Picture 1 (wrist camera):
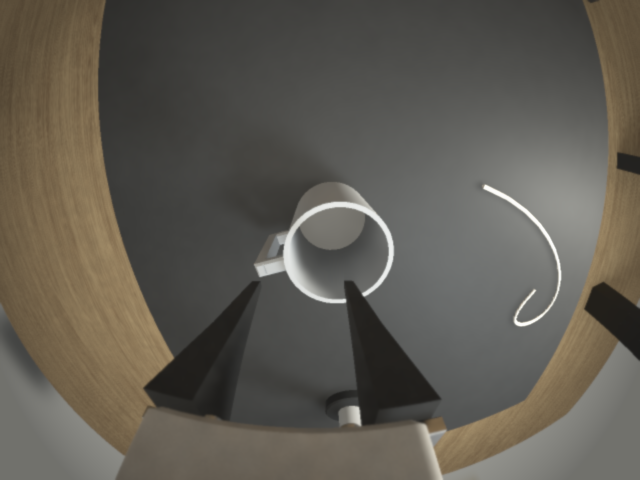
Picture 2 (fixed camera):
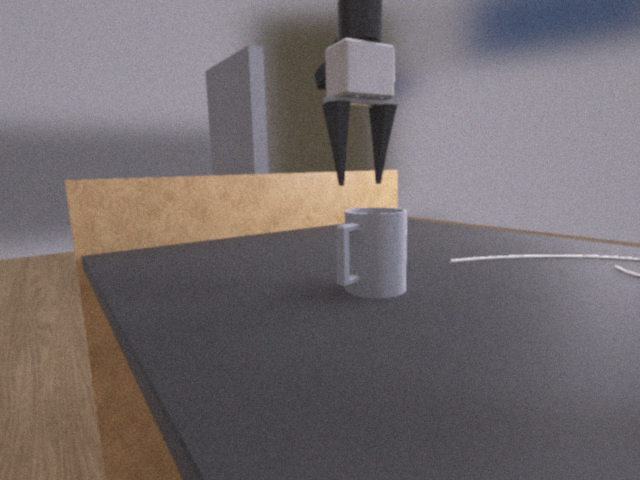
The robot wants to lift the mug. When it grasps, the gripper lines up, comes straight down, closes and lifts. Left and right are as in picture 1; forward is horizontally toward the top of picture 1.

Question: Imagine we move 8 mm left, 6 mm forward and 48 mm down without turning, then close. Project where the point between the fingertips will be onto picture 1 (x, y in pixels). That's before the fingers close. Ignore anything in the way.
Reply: [295, 244]

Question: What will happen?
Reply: It's held firmly, and lifts cleanly.

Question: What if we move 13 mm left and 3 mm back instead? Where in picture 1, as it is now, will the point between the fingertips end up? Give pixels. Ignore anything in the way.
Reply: [281, 288]

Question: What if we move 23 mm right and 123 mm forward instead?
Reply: [343, 64]
